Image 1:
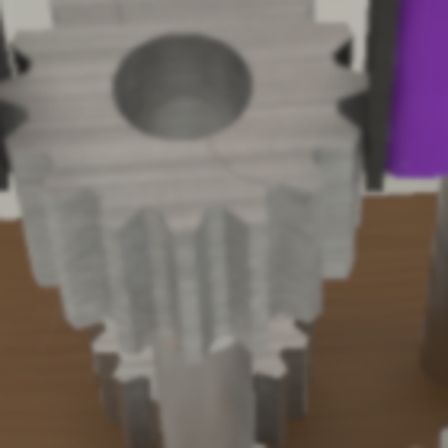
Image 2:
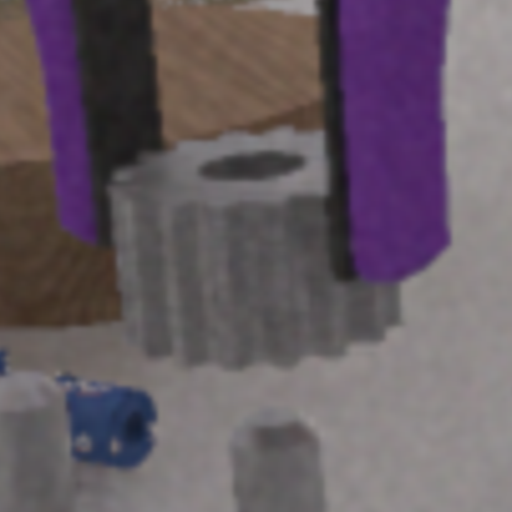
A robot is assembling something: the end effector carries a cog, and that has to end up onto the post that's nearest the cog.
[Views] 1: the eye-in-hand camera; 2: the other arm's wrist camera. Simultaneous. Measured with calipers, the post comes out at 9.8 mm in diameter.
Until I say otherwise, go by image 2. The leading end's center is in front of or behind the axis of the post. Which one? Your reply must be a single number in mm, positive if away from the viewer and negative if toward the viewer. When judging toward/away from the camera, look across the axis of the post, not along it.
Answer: 0
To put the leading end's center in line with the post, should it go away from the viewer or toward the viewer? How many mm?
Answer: 0 mm
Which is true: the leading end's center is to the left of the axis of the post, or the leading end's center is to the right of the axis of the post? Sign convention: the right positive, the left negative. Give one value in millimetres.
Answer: 0
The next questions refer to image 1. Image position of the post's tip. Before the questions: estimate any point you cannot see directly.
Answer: (198, 297)
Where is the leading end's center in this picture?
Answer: (192, 223)
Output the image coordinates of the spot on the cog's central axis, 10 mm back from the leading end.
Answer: (187, 146)
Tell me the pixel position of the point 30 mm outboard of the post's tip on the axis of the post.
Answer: (181, 64)
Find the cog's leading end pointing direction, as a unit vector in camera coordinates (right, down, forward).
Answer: [0.00, 0.43, 0.90]
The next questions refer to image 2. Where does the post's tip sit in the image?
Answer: (273, 416)
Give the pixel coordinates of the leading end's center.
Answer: (264, 324)
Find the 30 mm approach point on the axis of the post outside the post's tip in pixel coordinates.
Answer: (251, 139)
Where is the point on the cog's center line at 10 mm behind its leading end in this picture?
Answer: (257, 232)
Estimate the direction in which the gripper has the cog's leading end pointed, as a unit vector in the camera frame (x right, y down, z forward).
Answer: [0.11, 0.88, 0.46]
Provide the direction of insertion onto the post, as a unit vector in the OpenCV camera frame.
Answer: [0.11, 0.88, 0.46]
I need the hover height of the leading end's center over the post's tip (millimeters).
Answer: 10 mm
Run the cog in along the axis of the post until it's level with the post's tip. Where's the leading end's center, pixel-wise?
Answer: (272, 417)
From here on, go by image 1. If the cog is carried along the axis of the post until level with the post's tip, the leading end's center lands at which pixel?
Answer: (198, 294)
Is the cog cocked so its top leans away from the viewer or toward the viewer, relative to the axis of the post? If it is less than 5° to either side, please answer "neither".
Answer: neither
